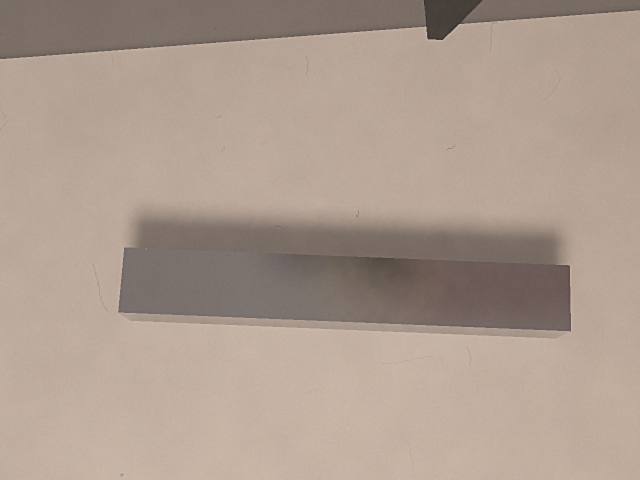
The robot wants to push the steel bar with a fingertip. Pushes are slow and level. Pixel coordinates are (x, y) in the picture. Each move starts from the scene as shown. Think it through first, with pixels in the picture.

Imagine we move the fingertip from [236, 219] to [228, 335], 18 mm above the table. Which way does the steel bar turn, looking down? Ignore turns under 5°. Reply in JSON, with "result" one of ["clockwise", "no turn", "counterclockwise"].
Center of mass: [344, 293]
Looking along the push, its line passes 56 mm right of the center of mass.
Pushing on the right turns it counterclockwise.
Answer: {"result": "counterclockwise"}

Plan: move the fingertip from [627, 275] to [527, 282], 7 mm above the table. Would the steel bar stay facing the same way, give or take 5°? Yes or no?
Center of mass: [344, 293]
The line of the push goes through the center of mass.
That leaves almost no lever to turn it.
Answer: Yes

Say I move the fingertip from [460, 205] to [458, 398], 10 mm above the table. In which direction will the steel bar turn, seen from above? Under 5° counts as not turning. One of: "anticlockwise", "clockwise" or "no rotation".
Center of mass: [344, 293]
Looking along the push, its line passes 58 mm left of the center of mass.
Pushing on the left turns it clockwise.
Answer: clockwise

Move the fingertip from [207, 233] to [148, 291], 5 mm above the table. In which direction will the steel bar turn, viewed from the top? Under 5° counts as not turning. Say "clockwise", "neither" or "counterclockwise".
Center of mass: [344, 293]
Looking along the push, its line passes 74 mm right of the center of mass.
Pushing on the right turns it counterclockwise.
Answer: counterclockwise

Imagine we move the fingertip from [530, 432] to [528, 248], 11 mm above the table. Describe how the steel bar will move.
Center of mass: [344, 293]
Looking along the push, its line passes 93 mm right of the center of mass.
Pushing on the right turns it counterclockwise.
Answer: It slides, and turns counterclockwise by about 20° (seen from above).

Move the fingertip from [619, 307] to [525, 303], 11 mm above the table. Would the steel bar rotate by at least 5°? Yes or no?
Center of mass: [344, 293]
Looking along the push, its line passes 1 mm left of the center of mass.
That leaves almost no lever to turn it.
Answer: No

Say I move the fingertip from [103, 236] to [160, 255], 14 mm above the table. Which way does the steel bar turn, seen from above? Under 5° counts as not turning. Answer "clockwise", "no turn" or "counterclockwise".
Center of mass: [344, 293]
Looking along the push, its line passes 12 mm right of the center of mass.
The fingertip meets that side 54° from head-on, so it slides along it, and the force ends up near the center of mass.
Answer: no turn

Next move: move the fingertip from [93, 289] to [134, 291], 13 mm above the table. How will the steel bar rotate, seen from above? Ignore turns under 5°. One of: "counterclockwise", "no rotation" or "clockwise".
Center of mass: [344, 293]
Looking along the push, its line passes 3 mm right of the center of mass.
That leaves almost no lever to turn it.
Answer: no rotation
